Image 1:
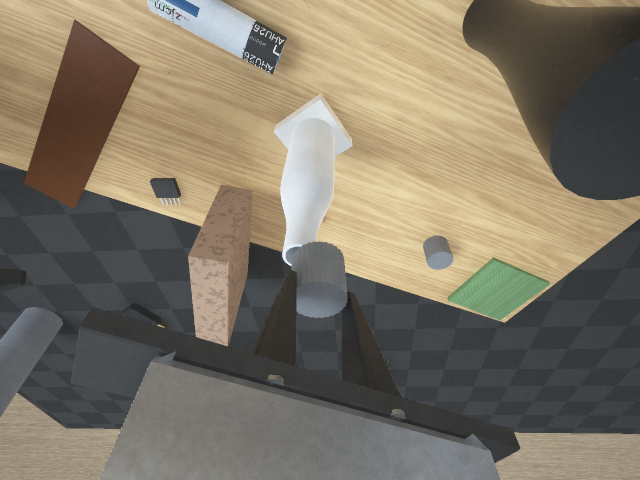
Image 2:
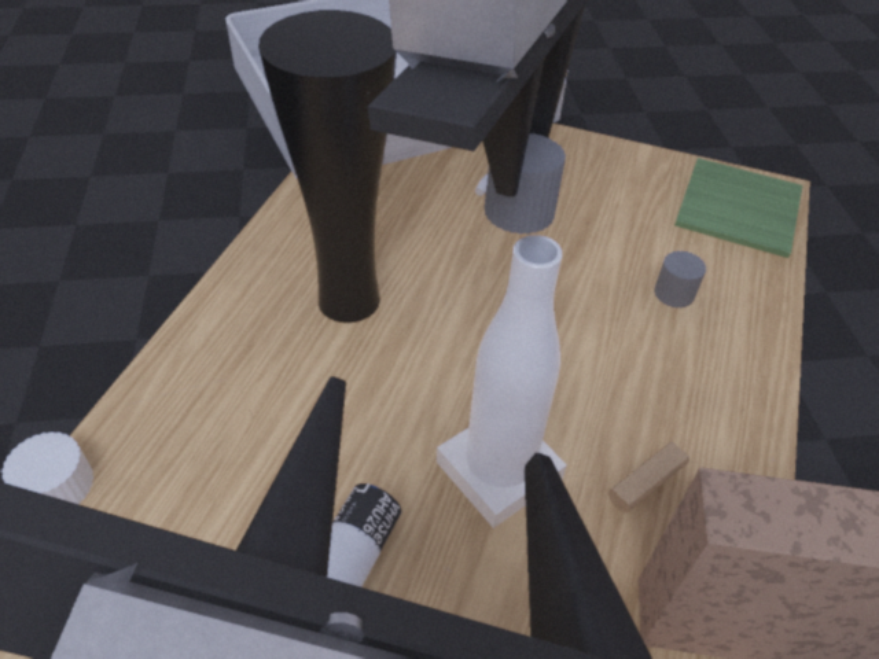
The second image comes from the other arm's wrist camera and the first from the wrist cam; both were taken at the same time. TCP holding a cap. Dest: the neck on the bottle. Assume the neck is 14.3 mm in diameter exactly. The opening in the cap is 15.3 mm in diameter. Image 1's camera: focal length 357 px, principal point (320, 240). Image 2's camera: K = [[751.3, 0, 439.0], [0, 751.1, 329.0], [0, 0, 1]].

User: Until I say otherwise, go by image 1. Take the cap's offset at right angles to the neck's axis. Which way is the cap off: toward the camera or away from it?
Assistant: Toward the camera, 6.2 mm.

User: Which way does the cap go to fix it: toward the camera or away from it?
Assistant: Away from the camera, 6.2 mm.

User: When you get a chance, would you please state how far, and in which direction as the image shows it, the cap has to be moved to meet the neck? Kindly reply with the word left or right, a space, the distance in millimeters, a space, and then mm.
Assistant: left 8.0 mm

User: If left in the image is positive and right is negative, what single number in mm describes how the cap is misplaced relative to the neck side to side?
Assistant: -8.0 mm

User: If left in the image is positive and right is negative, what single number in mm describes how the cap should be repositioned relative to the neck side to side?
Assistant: +8.0 mm

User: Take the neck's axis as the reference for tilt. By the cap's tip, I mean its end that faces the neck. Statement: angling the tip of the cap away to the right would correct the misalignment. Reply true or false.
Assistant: true

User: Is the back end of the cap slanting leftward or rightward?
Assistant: It slants rightward.

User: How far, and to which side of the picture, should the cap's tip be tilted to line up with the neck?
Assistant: 3° to the right
